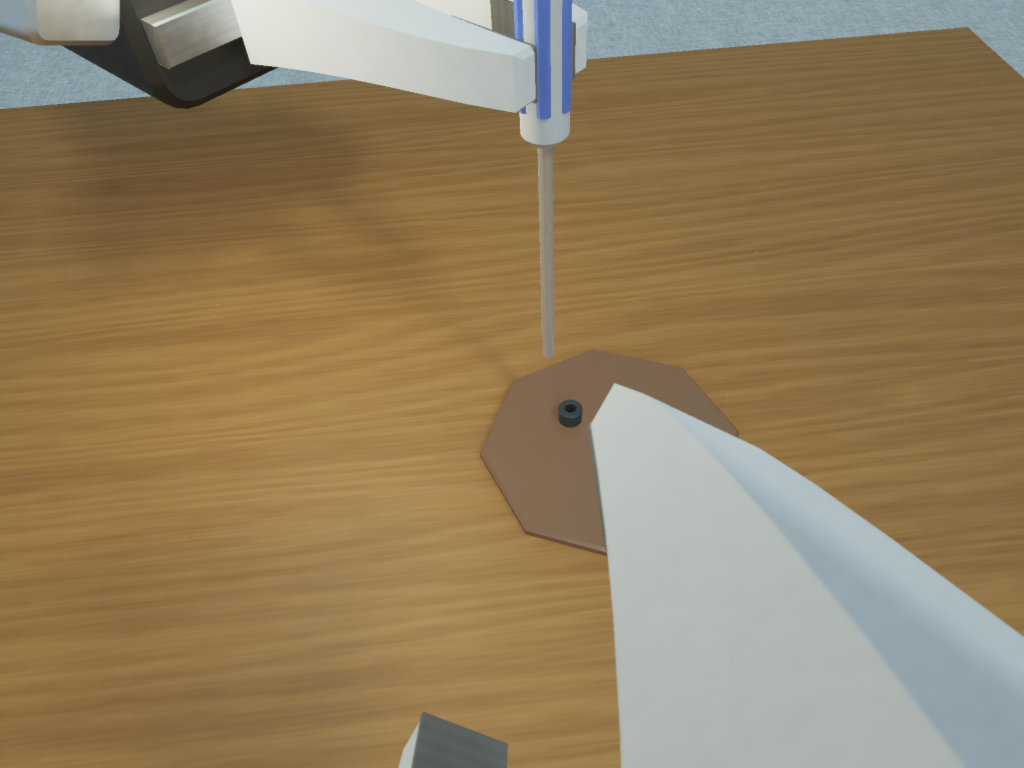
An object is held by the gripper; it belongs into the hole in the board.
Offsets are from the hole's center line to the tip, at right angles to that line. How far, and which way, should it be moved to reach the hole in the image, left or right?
7 mm right
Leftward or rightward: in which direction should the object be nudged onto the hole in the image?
Rightward
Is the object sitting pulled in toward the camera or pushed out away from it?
Pushed out away from the camera, 6 mm.
